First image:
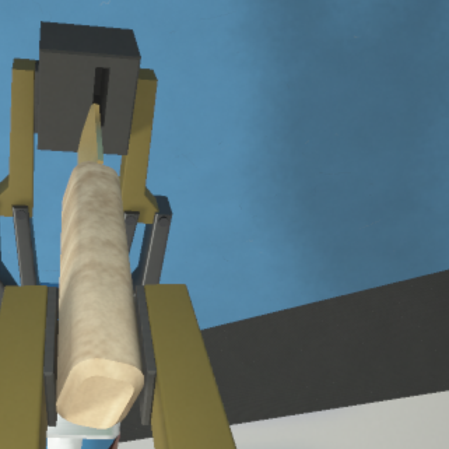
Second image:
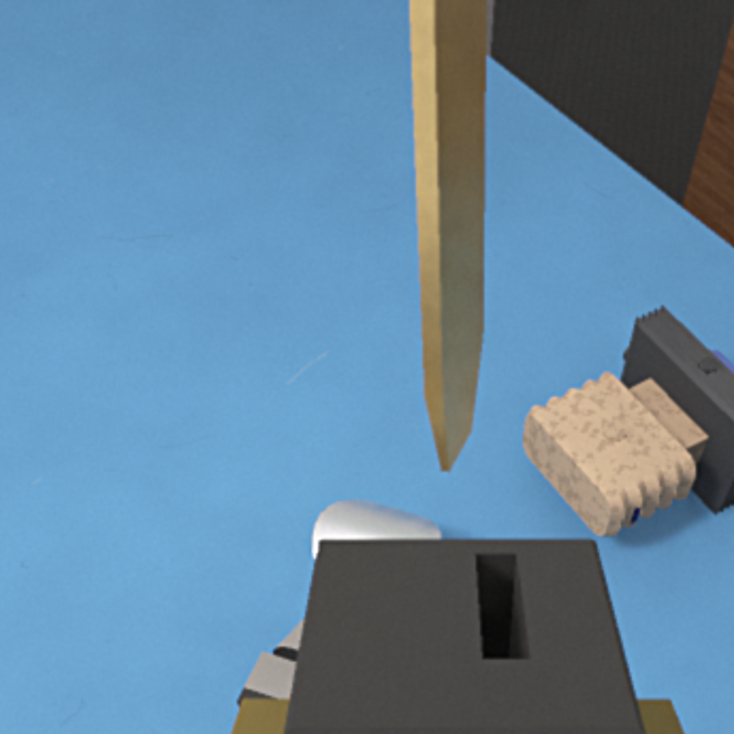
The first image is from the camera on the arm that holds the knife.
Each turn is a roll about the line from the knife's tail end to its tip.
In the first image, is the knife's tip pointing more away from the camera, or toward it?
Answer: Away
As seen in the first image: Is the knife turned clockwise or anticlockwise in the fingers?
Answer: Clockwise
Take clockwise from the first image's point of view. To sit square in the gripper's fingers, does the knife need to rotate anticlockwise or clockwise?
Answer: Anticlockwise
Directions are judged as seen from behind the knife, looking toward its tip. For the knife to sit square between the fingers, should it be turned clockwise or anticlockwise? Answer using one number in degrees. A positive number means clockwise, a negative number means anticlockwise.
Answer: -18.6
